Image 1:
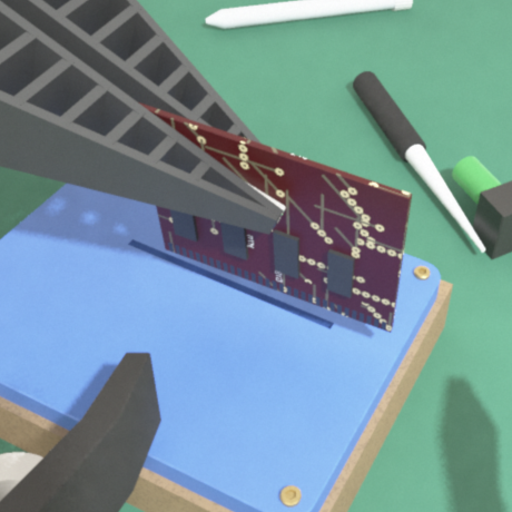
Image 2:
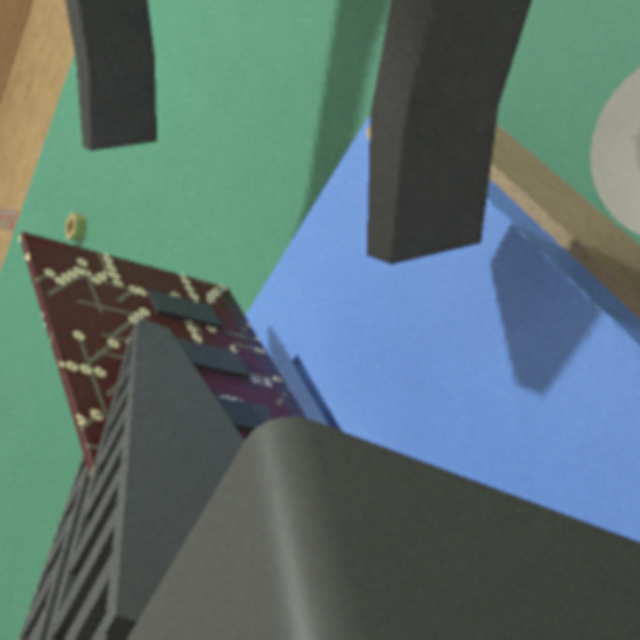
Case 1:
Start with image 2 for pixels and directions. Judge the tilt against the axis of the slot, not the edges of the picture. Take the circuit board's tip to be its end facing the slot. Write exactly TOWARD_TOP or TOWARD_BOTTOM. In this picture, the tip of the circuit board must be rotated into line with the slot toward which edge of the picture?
TOWARD_TOP
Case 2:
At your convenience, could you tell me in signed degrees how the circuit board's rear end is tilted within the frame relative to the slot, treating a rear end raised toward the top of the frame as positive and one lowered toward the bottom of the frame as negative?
+4°
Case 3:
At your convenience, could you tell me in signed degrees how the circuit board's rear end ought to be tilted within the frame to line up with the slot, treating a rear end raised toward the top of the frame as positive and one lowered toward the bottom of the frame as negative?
-4°
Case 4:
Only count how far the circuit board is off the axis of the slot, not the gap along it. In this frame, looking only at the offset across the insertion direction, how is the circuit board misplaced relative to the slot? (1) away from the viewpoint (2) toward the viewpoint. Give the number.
1
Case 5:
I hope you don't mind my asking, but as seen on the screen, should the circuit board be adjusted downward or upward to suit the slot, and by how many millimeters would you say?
Downward, 14.9 mm
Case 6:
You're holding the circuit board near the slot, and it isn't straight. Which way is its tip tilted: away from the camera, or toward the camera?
away
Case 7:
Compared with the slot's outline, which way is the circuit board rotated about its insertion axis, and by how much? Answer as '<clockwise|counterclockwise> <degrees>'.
counterclockwise 4
